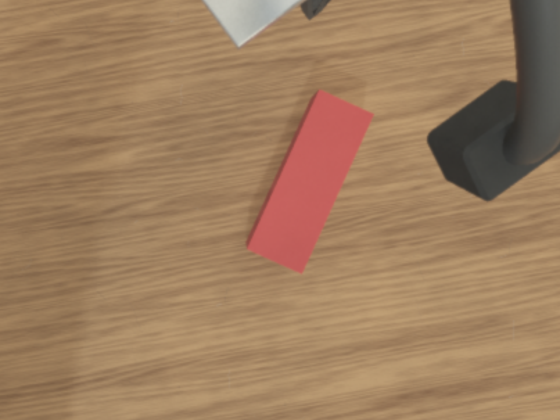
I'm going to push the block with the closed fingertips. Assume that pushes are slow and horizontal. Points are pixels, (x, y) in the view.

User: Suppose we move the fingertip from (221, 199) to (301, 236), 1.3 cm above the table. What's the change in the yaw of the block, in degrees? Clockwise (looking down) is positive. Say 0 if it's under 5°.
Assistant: -32
